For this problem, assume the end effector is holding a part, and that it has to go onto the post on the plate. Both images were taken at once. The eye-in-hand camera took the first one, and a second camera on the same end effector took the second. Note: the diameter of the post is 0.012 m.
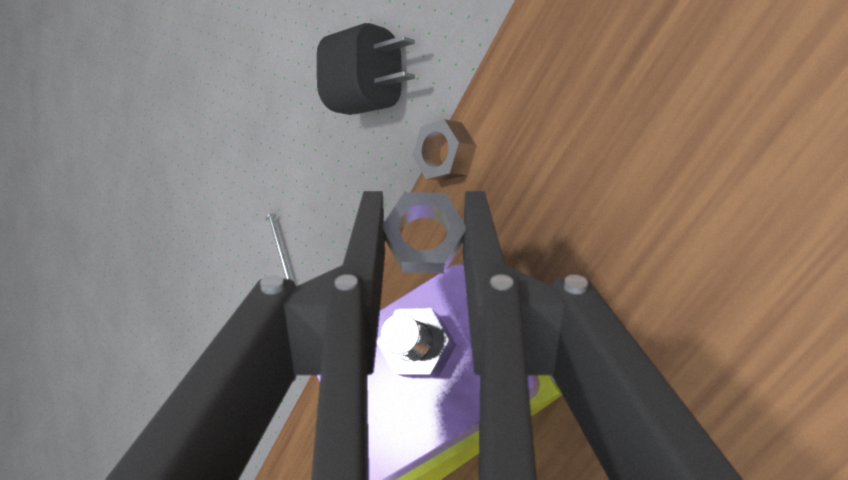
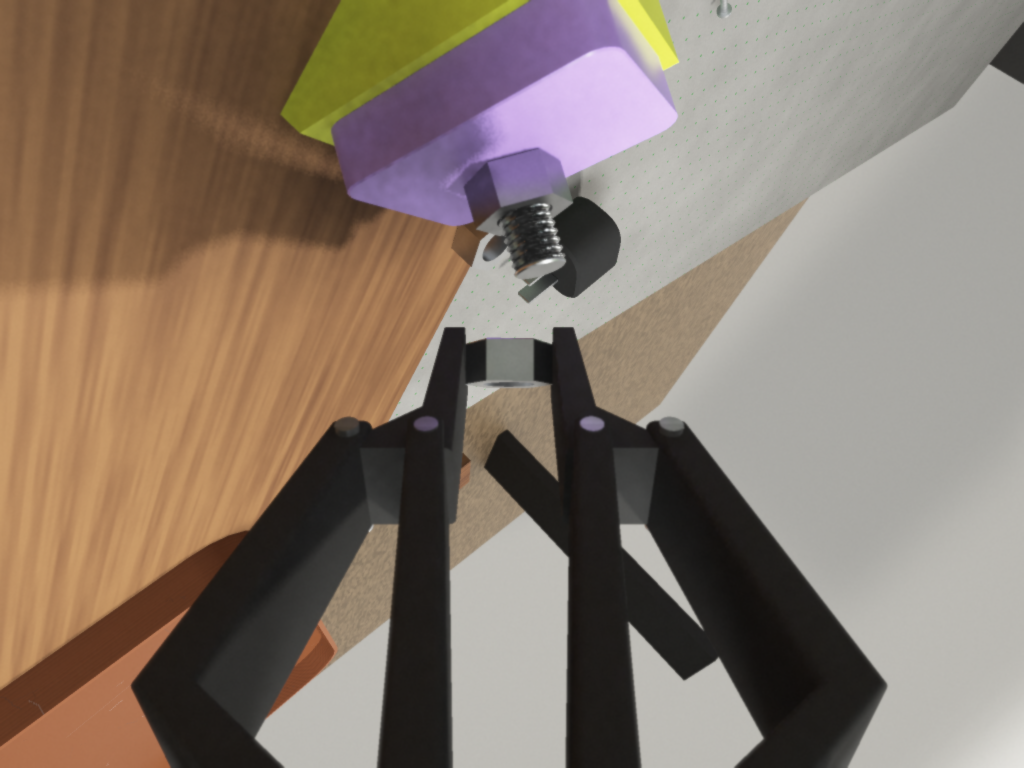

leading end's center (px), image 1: (424, 239)
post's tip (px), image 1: (399, 333)
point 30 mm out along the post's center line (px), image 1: (360, 311)
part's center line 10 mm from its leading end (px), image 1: (424, 227)
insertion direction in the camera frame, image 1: [0.28, 0.31, 0.91]
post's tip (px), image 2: (540, 270)
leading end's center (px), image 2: (508, 343)
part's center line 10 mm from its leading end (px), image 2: (508, 383)
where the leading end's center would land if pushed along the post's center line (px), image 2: (497, 305)
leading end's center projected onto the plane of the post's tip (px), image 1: (433, 250)
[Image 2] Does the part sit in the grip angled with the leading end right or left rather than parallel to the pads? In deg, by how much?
0 degrees
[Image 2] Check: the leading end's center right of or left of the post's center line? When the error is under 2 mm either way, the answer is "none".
left
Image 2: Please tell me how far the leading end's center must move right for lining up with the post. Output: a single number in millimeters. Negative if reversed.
+11.9
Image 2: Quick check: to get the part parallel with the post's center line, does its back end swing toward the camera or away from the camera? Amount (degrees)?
away, 1 degree
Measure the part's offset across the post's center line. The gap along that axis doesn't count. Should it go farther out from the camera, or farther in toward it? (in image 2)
Farther in toward the camera, 22.8 mm.
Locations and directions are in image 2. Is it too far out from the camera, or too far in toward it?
Too far out from the camera, 22.8 mm.
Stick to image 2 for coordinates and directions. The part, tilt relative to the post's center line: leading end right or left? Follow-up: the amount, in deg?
right, 16 degrees
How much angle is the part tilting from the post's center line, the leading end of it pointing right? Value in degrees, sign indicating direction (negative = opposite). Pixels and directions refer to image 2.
+16
